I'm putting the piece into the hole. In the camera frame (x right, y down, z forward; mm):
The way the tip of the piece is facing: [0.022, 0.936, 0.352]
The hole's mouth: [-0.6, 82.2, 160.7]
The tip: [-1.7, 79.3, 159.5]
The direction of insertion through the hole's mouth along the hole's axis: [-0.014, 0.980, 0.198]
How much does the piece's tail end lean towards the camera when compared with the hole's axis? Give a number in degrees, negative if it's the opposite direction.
9
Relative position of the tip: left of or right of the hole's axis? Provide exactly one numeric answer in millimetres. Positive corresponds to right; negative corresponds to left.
-1.2
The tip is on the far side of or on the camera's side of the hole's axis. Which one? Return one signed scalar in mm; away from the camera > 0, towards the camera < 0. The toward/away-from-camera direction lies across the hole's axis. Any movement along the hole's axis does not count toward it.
-0.6
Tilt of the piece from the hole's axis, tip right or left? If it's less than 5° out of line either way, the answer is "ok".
ok
